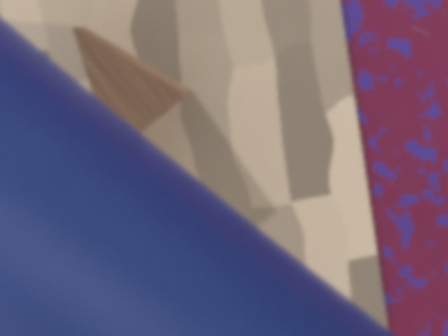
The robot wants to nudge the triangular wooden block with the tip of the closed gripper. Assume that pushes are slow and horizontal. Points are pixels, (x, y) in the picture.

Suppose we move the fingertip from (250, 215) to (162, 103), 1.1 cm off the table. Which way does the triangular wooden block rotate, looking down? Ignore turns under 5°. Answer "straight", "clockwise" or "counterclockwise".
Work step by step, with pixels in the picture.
In the picture, it goes mostly up.
The center of mass is at (128, 89).
The push's line passes right of the center of mass.
Pushing up, right of the center of mass, turns it counterclockwise.
Answer: counterclockwise
